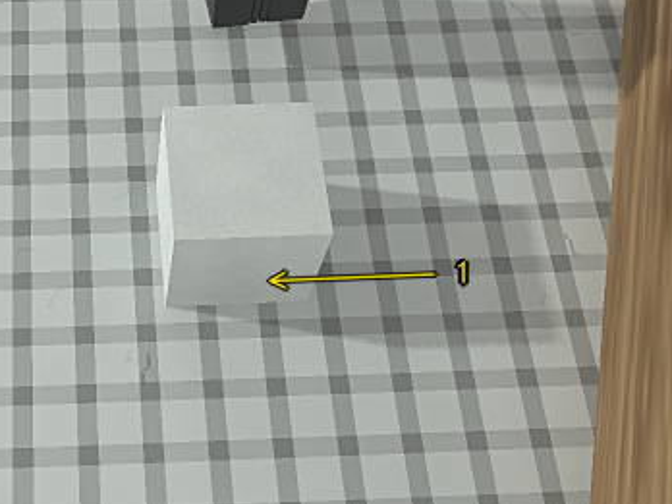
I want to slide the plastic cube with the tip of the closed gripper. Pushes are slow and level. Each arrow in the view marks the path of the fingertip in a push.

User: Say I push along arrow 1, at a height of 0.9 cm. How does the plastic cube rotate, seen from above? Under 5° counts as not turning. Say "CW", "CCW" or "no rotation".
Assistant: CW
